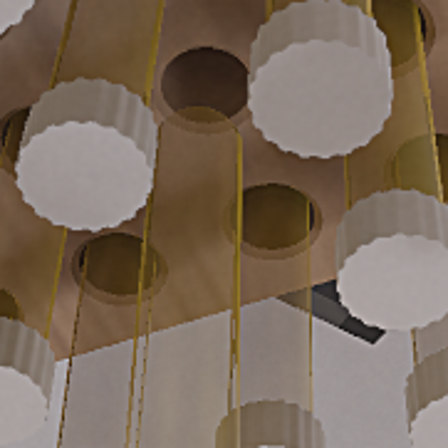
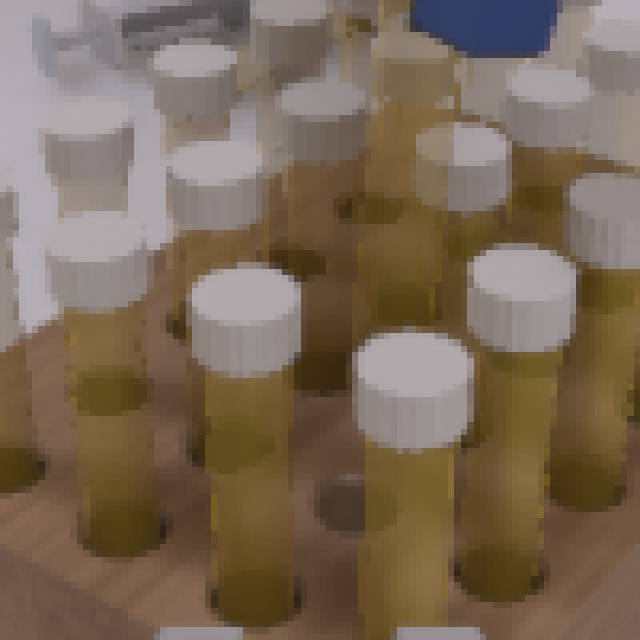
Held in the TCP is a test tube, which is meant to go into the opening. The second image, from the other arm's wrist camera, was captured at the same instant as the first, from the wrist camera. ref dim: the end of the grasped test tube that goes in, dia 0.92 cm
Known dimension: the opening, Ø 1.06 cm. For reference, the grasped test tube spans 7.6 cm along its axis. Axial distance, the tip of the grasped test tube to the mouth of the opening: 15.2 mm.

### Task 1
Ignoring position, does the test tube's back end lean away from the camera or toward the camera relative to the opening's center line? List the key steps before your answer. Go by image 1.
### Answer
Leading end at (197, 140)
30 mm back along its center line: (187, 325)
If it were straight, that would be at (181, 339)
The difference has a component of 14.2 px toward the camera
At about 8.2 px/mm, that's 14.2 / 8.2 = 1.7 mm
Its back end leans asin(1.7 / 30) = 3° that way, so its leading end points away from the camera
Final answer: toward
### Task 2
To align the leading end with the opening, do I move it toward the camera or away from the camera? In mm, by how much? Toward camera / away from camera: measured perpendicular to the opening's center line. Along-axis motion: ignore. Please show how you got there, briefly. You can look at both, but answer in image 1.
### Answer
Image 1: leading end at (197, 140), opening at (205, 90)
Image 2: leading end at (385, 396), opening at (357, 503)
Let g be the gap along the axis, d the offset away from image 1's camera, and s the offset to the right in image 1
s ≈ -0.4 mm
In image 1 it looks 5.3 mm out along the axis: 0.56 g + 0.83 d = 5.3
In image 2 it looks 13.0 mm out along the axis: 0.77 g - 0.3 d - 0.56 s = 13.0
Solving: g = 15.1 mm, d = -3.8 mm
Final answer: away, 3.8 mm
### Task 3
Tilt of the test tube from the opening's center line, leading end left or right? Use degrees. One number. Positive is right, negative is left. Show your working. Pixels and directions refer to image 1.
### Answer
Leading end at (197, 140)
30 mm back along its center line: (187, 325)
If it were straight, that would be at (181, 339)
The difference has a component of 5.3 px right
At about 11.28 px/mm, that's 5.3 / 11.28 = 0.5 mm
Its back end leans asin(0.5 / 30) = 1° that way, so its leading end points left
Final answer: -1
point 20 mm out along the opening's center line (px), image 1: (196, 197)
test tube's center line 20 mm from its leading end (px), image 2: (399, 255)
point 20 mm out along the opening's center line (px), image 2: (359, 373)
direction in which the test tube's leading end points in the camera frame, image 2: [-0.06, 0.75, 0.66]
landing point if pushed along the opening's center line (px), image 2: (382, 492)
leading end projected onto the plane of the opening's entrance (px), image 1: (205, 62)
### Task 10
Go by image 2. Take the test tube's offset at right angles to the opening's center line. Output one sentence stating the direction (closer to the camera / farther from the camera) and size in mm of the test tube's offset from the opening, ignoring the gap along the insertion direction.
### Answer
The test tube is 2.2 mm farther from the camera.
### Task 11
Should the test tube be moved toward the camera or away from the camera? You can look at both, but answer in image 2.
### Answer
toward the camera
